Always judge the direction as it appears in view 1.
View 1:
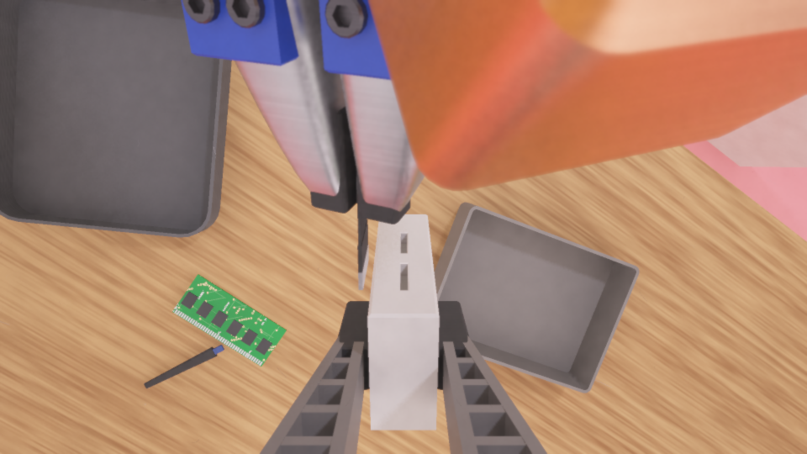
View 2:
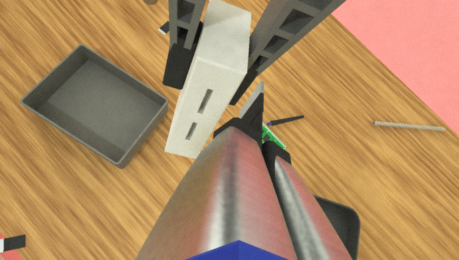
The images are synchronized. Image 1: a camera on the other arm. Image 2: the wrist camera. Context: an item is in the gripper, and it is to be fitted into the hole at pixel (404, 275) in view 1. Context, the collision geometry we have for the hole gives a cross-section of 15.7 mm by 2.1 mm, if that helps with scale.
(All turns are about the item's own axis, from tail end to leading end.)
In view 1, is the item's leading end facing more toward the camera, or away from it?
Away
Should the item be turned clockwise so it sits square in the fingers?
Yes
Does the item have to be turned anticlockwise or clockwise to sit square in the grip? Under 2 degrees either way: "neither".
Clockwise
